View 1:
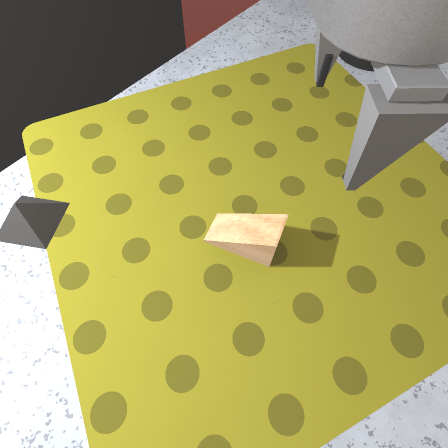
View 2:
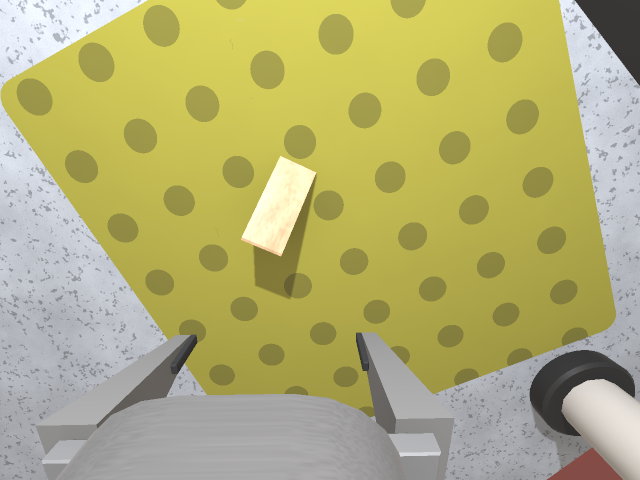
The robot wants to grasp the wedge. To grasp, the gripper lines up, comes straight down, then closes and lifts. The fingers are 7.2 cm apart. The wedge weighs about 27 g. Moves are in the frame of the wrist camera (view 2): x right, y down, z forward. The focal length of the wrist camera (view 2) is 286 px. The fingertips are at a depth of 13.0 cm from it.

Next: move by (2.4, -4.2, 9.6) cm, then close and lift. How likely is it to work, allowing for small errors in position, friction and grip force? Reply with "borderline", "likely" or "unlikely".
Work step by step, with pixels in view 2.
Open fingertips: (280, 242) and (371, 242)
Their height above the table: 2.2 cm
Way in: a finger hits the wedge at (276, 251).
Answer: unlikely

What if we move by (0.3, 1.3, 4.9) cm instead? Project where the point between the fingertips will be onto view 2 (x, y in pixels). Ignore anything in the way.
(293, 331)

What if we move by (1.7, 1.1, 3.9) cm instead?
(315, 333)

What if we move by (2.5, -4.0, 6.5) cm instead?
(327, 246)

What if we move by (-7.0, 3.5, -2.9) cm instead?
(66, 463)
